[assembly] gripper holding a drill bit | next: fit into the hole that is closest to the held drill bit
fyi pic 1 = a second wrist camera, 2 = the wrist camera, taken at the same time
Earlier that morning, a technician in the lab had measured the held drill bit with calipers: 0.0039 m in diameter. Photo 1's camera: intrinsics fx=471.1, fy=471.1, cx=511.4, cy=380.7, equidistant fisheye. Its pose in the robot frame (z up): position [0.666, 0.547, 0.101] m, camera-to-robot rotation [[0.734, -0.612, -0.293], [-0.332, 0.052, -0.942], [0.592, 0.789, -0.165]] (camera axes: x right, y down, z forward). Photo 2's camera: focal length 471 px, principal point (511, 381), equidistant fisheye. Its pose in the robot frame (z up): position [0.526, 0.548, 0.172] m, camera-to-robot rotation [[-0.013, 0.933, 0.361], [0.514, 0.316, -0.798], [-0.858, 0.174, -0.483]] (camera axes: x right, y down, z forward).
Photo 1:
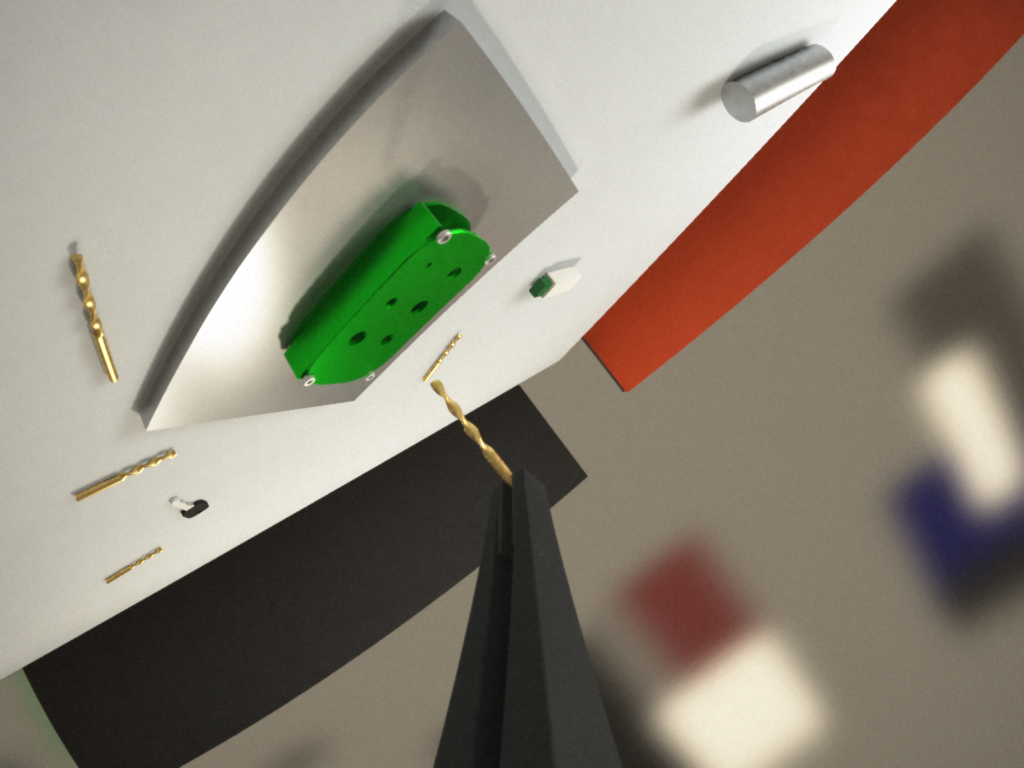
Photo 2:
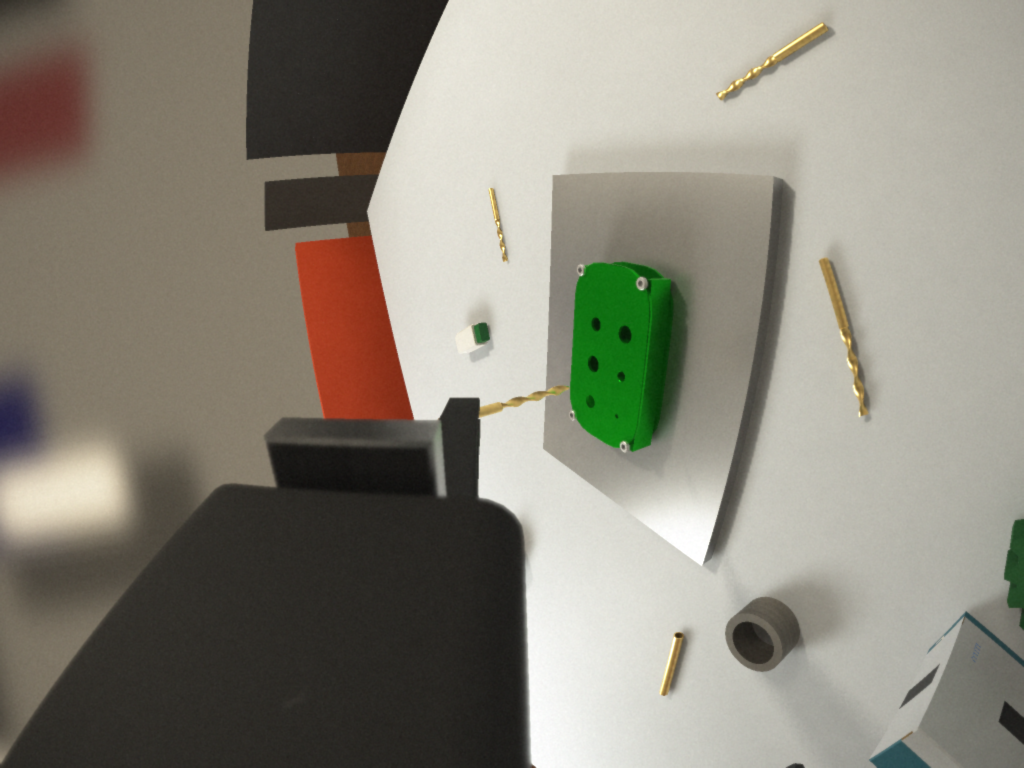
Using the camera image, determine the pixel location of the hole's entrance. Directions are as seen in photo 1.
(391, 302)
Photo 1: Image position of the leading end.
(434, 381)
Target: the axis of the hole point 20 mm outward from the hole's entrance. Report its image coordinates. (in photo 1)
(420, 344)
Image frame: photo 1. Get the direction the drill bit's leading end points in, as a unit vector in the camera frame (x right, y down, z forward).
[-0.62, -0.76, 0.19]
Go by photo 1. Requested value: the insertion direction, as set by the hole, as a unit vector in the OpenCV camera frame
[-0.59, -0.79, 0.16]
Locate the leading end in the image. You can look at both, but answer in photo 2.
(566, 387)
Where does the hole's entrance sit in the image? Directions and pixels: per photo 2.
(621, 376)
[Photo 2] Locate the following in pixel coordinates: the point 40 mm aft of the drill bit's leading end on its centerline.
(481, 411)
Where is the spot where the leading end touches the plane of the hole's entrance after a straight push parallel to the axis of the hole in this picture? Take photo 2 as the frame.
(626, 374)
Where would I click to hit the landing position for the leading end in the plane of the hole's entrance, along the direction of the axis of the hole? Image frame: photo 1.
(382, 306)
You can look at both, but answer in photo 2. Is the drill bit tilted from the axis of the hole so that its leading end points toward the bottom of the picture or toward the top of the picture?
Up
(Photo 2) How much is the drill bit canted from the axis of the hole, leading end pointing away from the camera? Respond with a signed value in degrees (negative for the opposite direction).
-1
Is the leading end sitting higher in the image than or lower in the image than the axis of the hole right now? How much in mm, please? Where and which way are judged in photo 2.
Higher, 0.6 mm
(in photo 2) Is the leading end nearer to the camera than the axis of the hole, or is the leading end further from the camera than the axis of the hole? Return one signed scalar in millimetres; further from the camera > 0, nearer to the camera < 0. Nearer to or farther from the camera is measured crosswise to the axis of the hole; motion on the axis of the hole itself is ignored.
-4.2
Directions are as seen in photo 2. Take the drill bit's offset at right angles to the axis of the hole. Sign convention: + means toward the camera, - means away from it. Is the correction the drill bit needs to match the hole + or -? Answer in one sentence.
The correction is -.
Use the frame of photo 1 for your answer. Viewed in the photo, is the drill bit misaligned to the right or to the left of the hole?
Left
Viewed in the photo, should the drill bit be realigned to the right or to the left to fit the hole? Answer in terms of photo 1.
Right
